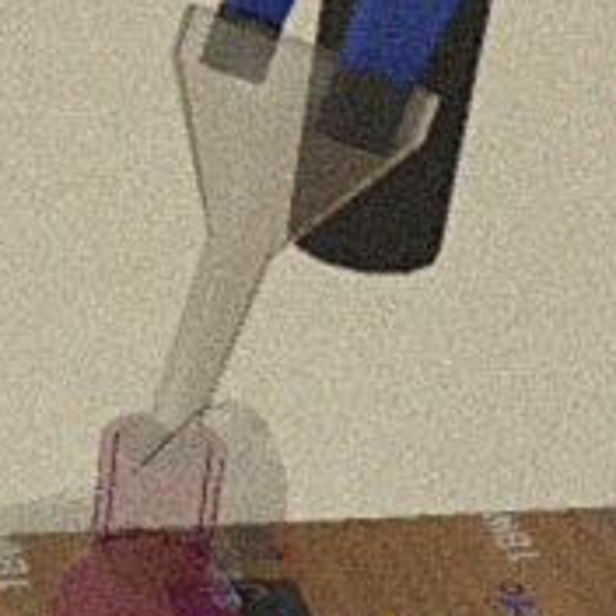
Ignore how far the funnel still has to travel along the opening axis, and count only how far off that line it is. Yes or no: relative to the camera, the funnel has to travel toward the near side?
Yes
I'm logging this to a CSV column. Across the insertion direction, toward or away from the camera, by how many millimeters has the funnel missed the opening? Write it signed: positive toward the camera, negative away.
-3.3
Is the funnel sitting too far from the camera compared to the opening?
Yes
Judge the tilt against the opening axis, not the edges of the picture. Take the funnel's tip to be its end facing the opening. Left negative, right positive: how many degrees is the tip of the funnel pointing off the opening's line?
-13°
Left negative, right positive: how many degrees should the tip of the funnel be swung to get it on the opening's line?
13°
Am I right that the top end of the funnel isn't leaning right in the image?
No
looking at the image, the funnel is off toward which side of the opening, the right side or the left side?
the right side
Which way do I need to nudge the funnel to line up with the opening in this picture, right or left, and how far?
Left, 1.8 mm
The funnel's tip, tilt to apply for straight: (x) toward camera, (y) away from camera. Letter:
y
